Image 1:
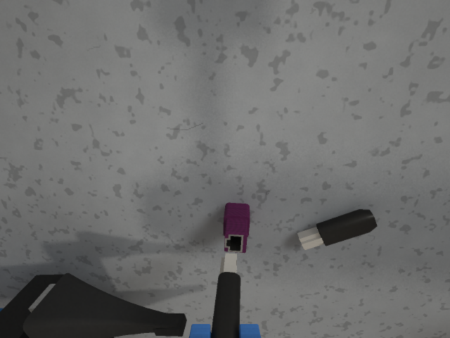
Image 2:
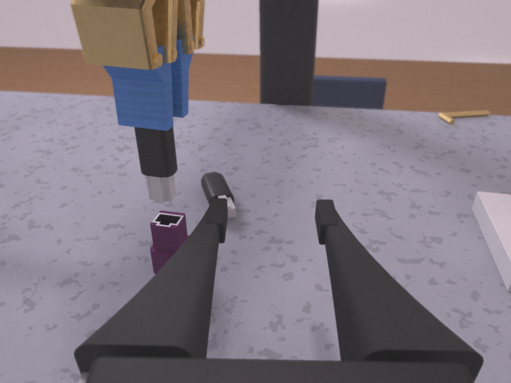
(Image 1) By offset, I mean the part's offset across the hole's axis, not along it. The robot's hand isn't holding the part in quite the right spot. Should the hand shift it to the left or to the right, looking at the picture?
It should shift it to the right.

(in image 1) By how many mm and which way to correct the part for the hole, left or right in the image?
2.1 mm right
